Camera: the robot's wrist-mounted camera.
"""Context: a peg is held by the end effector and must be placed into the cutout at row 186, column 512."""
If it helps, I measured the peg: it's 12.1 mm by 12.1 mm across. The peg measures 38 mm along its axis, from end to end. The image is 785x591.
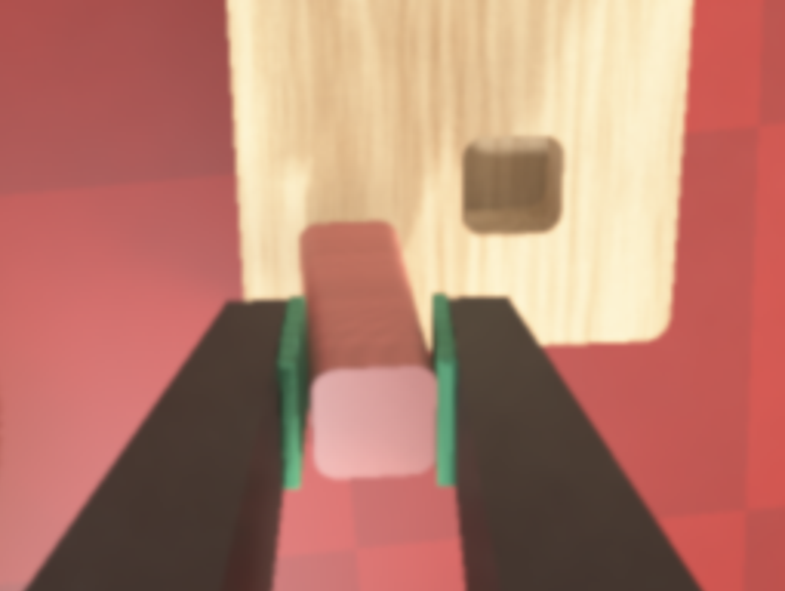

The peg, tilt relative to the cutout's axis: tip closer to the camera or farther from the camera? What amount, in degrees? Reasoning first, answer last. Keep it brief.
Tip at x=349, y=268
30 mm back along its center line: x=369, y=385
If it were straight, that would be at x=362, y=366
The difference has a component of 20.4 px farther from the camera
At about 9.05 px/mm, that's 20.4 / 9.05 = 2.3 mm
Its rear end leans asin(2.3 / 30) = 4° that way, so its tip points closer to the camera
Answer: closer, 4°
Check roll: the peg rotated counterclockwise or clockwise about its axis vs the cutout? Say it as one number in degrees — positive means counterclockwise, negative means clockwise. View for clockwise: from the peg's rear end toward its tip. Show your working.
Across its tip, its midline runs from x=299, y=270 to x=398, y=265
Matched to the cutout, that would run from x=299, y=270 to x=398, y=265
So it's rolled about 0°
Answer: 0
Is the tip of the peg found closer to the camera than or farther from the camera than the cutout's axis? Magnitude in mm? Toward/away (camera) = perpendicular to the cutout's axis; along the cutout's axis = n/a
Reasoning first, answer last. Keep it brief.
Tip at x=349, y=268, cutout at x=512, y=186
Gap along the axis ≈ 5.0 mm
Pushed straight in, it lands at x=347, y=254
Its miss has a component of 11.9 px farther from the camera
Scale that way ≈ 7.7 px/mm
Offset = 11.9 / 7.7 = 1.5 mm
Answer: farther, 1.5 mm
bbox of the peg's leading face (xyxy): [297, 219, 398, 315]
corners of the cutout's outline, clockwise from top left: x=462, y=137, x=565, y=134, x=561, y=233, x=461, y=236
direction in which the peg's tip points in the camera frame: [-0.08, -0.45, 0.89]
